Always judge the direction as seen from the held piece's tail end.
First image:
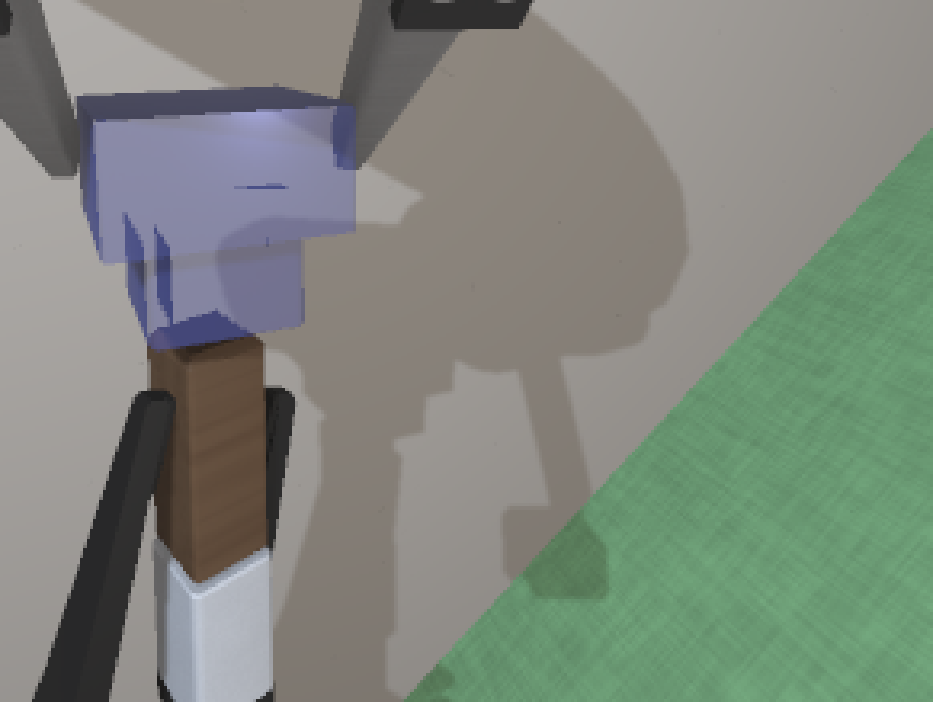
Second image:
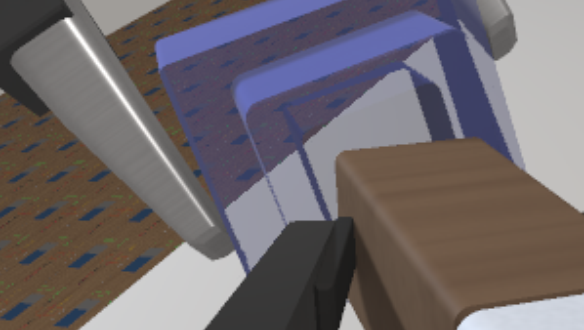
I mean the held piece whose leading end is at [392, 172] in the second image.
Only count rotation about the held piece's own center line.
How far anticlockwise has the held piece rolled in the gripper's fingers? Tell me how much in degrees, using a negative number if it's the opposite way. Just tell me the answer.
14.8

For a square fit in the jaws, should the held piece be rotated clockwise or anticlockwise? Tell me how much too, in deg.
14.8 degrees clockwise
